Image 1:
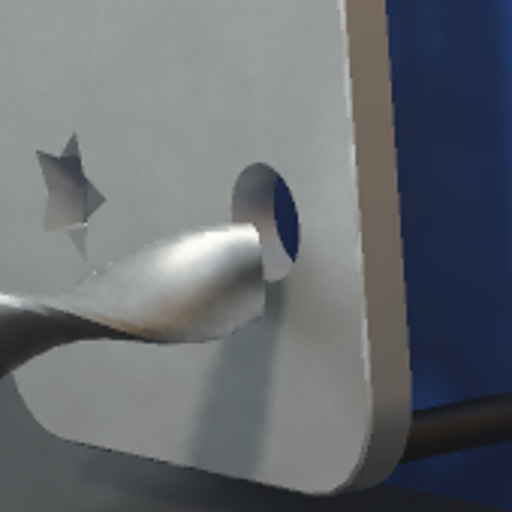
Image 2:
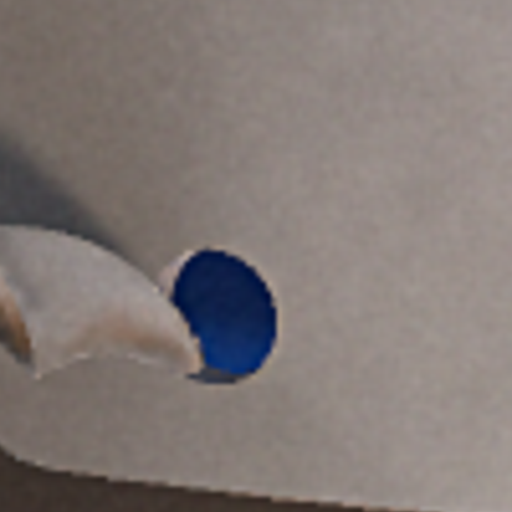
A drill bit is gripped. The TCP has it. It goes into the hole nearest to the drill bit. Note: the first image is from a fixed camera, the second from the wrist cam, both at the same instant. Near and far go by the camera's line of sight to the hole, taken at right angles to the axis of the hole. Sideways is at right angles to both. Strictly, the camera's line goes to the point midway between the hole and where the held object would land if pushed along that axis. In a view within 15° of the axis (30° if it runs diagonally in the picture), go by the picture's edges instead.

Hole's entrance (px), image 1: (265, 222)
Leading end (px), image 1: (255, 271)
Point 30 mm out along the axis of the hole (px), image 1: (12, 265)
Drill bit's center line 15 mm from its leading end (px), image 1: (114, 305)
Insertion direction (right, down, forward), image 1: [0.83, -0.14, 0.54]
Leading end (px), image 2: (154, 333)
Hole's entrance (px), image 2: (212, 317)
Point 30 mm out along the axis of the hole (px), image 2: (68, 389)
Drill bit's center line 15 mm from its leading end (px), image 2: (66, 309)
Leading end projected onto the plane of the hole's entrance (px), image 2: (164, 327)
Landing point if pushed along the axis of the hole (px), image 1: (275, 267)

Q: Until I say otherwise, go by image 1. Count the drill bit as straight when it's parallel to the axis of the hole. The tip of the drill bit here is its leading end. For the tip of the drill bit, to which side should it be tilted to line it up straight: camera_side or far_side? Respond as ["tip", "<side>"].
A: ["tip", "far_side"]

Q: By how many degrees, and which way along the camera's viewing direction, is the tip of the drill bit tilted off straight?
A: 18° toward the camera

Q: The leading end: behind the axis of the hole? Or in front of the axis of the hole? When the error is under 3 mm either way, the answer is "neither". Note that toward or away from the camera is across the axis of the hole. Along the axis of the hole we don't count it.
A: neither

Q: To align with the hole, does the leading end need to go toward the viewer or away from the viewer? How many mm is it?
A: Away, 0.5 mm
